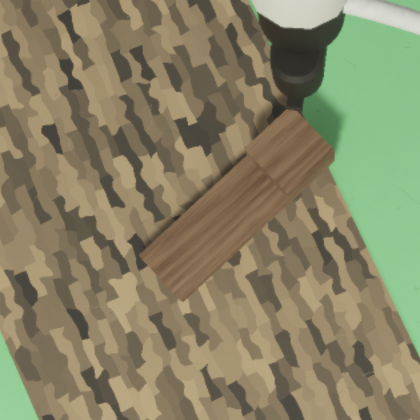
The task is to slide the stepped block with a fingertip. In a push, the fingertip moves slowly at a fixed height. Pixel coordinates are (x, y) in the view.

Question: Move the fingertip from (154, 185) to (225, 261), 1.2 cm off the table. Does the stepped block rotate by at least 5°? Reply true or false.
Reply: true
